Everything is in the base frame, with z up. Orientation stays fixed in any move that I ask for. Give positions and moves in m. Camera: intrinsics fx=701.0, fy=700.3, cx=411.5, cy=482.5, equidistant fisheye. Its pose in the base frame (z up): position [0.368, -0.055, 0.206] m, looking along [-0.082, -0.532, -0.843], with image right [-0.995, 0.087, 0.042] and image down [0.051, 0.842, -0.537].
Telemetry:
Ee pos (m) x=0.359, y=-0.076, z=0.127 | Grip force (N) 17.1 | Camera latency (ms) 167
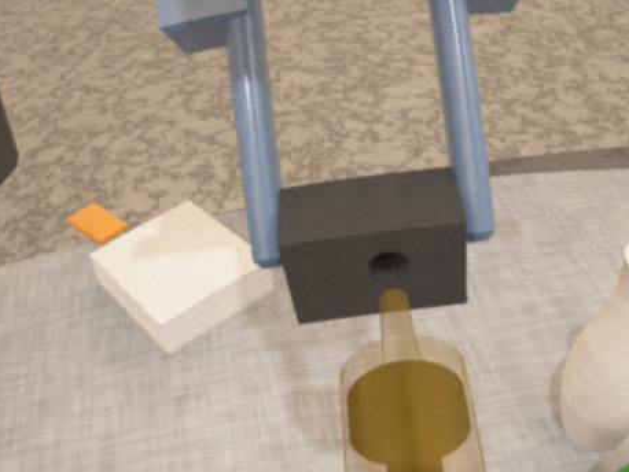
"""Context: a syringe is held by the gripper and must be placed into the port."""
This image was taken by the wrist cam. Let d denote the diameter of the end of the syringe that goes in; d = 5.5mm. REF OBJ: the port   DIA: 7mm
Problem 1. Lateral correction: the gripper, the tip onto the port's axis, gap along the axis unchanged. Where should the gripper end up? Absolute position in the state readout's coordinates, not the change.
x=0.359, y=-0.076, z=0.127
